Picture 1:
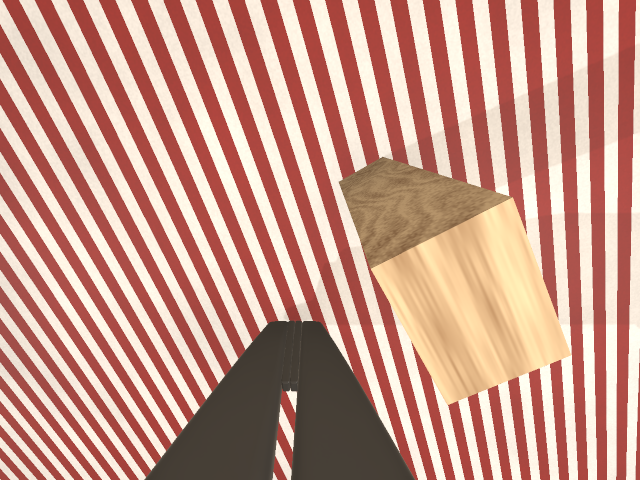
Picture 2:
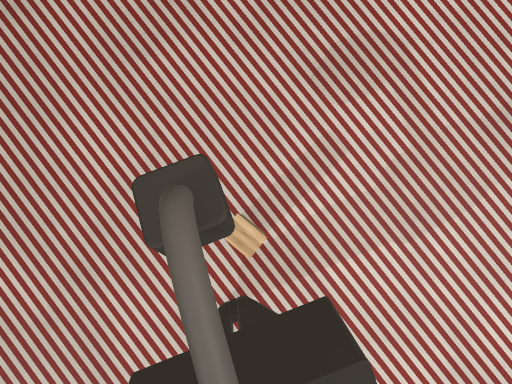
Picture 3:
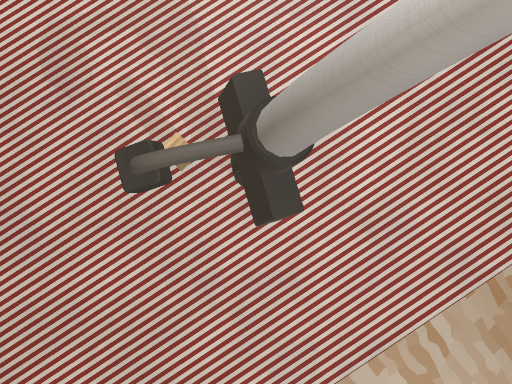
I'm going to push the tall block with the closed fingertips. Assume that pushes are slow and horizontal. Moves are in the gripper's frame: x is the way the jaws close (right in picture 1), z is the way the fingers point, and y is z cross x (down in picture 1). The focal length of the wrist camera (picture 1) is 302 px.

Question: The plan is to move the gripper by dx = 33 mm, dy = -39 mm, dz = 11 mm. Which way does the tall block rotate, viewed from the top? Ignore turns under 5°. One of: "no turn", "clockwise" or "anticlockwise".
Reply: anticlockwise
